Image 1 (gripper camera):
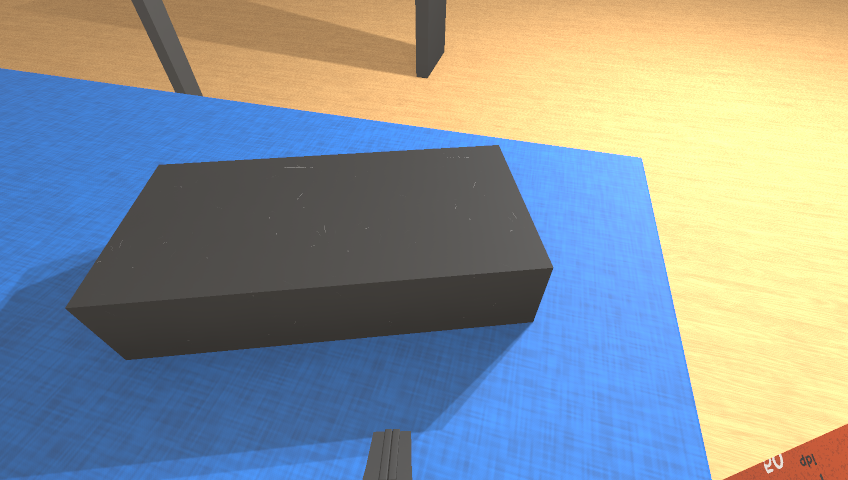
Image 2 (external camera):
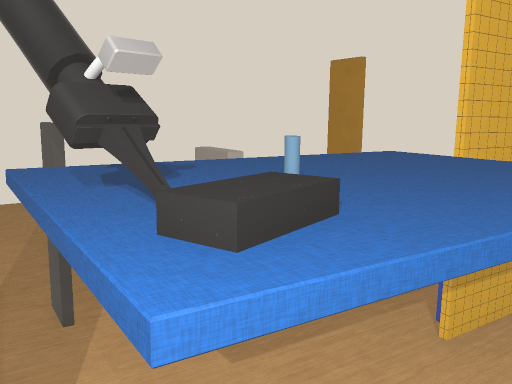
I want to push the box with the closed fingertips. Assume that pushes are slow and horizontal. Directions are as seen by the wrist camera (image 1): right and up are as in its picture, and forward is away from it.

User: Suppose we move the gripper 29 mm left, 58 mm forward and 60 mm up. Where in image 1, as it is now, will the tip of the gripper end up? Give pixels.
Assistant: (345, 263)

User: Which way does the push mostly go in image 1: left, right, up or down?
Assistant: up

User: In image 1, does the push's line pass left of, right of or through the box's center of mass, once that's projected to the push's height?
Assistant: Through it

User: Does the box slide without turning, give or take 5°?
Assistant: Yes.
